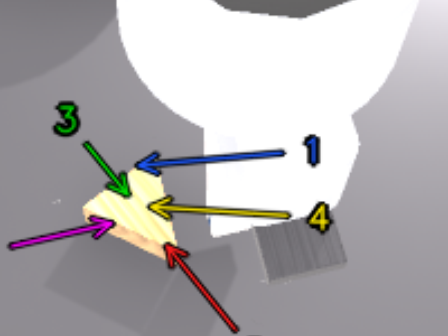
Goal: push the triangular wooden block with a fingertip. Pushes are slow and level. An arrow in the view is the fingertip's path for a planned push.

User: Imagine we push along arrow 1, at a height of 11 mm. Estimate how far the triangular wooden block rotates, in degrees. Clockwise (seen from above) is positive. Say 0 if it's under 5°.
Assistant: -38
